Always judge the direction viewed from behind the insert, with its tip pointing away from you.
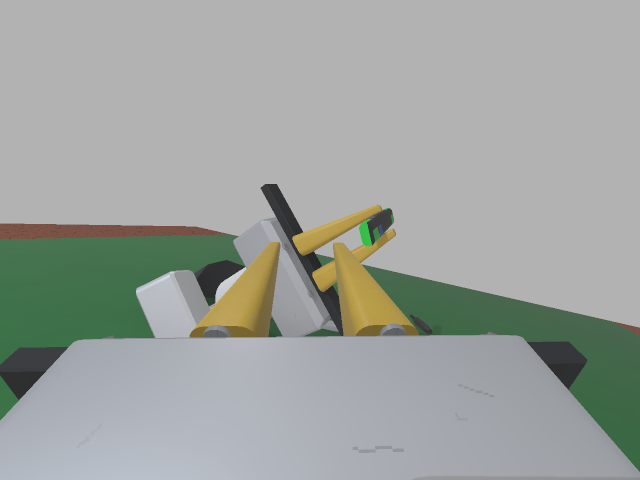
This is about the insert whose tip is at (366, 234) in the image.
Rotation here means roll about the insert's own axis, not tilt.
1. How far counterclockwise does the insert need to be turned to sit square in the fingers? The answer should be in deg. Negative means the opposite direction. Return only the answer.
-18

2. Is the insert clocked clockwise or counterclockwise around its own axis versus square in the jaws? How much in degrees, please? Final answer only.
counterclockwise, 18°
